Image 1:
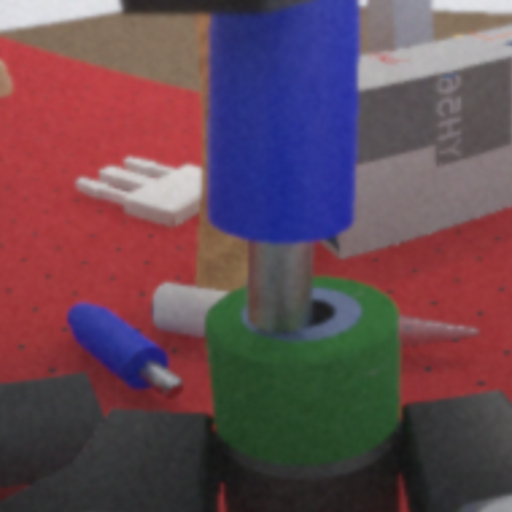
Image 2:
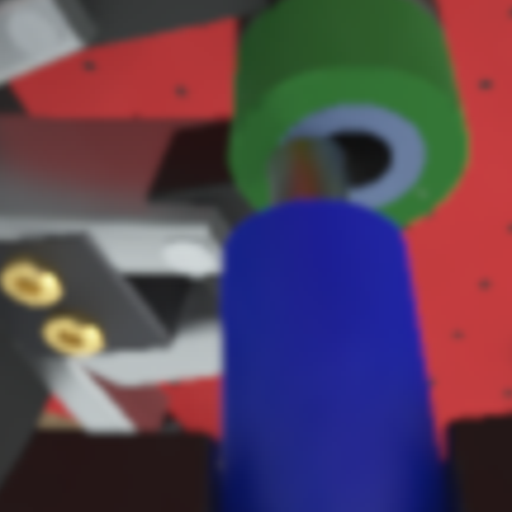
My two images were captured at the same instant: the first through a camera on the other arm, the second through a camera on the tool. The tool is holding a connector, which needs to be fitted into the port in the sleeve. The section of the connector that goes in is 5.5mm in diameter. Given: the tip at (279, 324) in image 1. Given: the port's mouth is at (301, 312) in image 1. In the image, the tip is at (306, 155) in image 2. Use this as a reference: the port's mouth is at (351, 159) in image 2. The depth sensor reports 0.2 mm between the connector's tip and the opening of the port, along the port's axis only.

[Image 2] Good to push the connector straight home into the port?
No. Swing the connector's tail end 4 degrees closer to the camera, pivoting on its tip. Move the connector 3.1 mm right and 0.9 mm farther from the camera. Then slide it straight in.
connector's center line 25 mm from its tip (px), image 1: (284, 57)
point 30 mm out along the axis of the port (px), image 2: (380, 467)
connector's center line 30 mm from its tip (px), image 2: (332, 483)
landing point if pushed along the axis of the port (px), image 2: (306, 153)
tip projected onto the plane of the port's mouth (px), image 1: (279, 327)
